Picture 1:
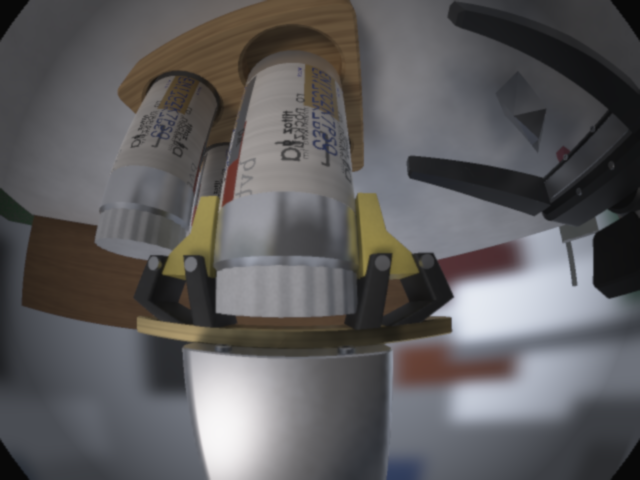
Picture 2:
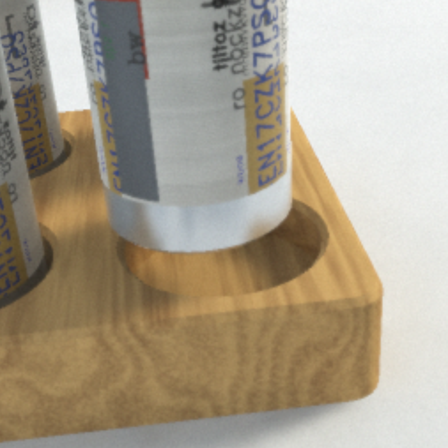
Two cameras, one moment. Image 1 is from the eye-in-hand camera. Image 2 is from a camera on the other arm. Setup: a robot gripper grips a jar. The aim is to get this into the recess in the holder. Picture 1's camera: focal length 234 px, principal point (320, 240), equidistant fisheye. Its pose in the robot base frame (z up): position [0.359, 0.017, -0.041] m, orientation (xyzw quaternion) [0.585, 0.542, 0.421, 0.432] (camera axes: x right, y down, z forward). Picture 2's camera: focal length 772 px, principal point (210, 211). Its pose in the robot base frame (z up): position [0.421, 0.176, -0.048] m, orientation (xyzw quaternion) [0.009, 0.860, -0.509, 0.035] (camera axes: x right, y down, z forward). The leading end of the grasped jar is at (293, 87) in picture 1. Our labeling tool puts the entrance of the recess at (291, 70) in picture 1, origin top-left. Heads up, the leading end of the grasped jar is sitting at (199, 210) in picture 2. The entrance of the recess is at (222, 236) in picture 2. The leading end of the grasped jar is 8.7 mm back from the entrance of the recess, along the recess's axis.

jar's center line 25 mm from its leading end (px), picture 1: (291, 120)
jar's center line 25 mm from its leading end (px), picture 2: (191, 119)
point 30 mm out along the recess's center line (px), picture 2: (214, 131)
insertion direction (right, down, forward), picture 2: [0.07, 0.88, 0.48]
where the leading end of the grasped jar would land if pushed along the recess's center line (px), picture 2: (202, 238)
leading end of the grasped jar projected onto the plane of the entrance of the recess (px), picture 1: (294, 78)
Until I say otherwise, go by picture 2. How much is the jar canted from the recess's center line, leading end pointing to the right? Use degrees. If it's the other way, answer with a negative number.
0.0
